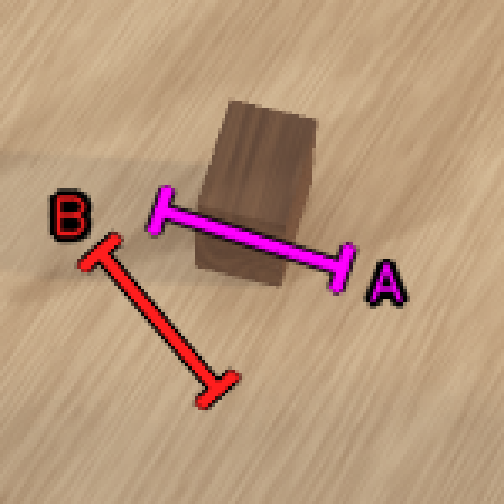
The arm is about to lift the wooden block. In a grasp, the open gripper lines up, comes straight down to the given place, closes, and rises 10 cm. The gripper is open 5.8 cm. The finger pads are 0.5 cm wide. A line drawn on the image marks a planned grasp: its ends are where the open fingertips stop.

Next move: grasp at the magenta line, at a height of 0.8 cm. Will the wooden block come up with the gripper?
Yes.
